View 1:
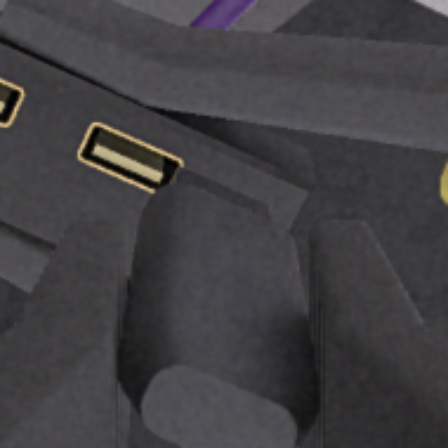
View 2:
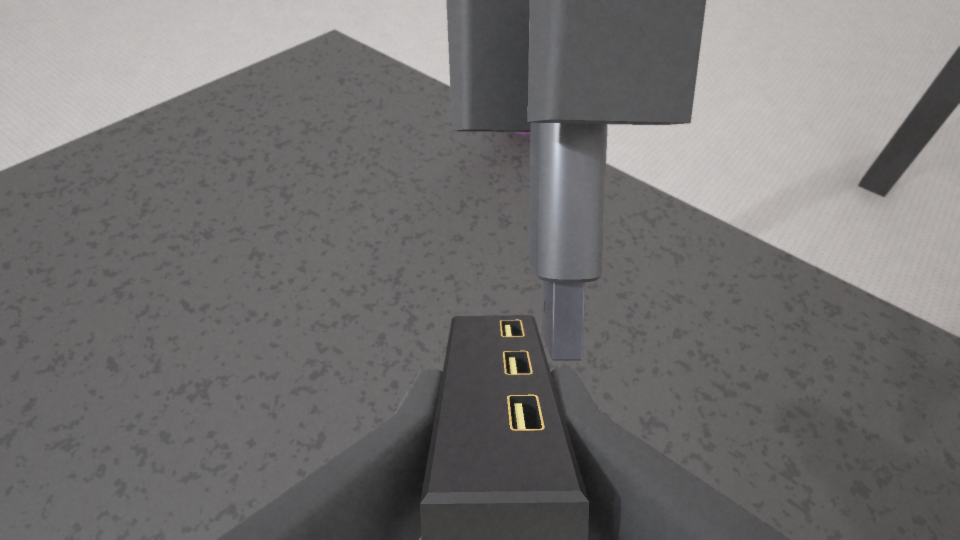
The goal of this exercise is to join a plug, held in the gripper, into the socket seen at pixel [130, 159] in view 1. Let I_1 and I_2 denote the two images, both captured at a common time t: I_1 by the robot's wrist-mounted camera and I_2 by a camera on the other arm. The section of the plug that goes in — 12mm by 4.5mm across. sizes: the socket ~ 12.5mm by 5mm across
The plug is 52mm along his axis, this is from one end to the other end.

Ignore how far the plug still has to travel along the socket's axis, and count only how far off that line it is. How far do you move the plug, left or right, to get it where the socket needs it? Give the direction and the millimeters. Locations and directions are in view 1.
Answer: 10.9 mm left

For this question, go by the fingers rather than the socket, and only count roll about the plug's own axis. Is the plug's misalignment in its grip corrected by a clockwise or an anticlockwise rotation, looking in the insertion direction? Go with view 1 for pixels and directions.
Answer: Anticlockwise

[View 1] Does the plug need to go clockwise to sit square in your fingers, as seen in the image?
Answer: No
